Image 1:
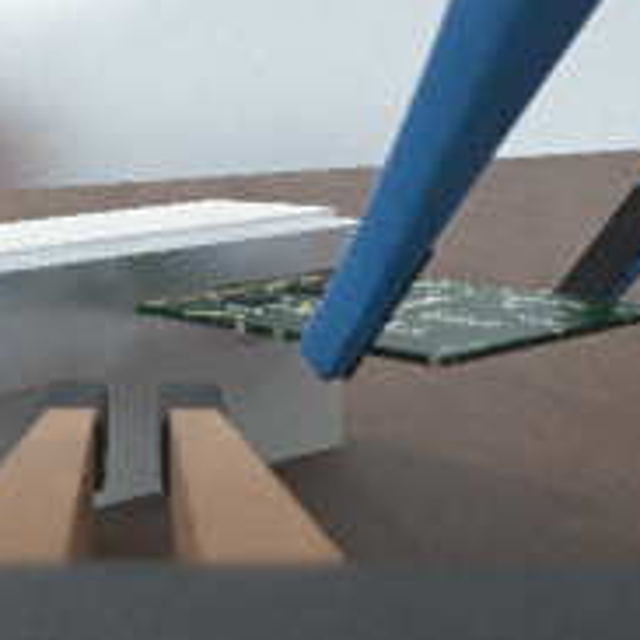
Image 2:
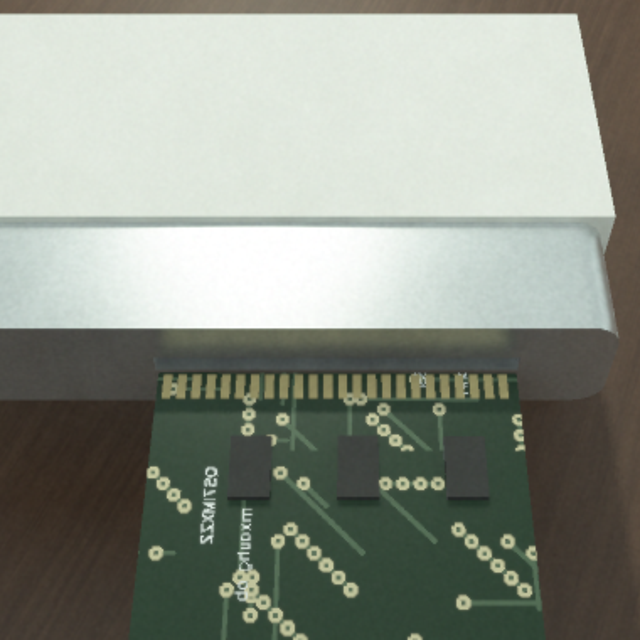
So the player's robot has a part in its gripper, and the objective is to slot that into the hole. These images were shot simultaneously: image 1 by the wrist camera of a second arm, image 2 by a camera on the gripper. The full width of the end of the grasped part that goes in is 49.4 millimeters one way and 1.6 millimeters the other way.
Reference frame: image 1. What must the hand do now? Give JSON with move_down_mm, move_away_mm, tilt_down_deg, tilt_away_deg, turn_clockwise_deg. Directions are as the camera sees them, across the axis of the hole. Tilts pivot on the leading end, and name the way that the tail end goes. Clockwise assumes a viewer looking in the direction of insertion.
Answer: {"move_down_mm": 0.2, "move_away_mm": 0.0, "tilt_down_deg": 0, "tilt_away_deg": 0, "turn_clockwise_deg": 0}
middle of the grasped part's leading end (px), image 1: [248, 290]
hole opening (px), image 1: [241, 290]
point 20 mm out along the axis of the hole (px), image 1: [315, 301]
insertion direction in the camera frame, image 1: [-0.57, -0.10, 0.82]
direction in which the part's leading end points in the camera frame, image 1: [-0.56, -0.10, 0.82]
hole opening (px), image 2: [336, 363]
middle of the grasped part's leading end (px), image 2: [337, 374]
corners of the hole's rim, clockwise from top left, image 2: [153, 358], [520, 358], [517, 369], [155, 369]
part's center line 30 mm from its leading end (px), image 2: [337, 593]
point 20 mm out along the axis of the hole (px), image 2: [336, 501]
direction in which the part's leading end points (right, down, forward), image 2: [0.00, -0.76, 0.65]
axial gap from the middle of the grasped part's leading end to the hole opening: 1.9 mm
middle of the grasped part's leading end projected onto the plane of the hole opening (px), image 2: [337, 363]
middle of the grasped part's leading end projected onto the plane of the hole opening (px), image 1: [242, 289]
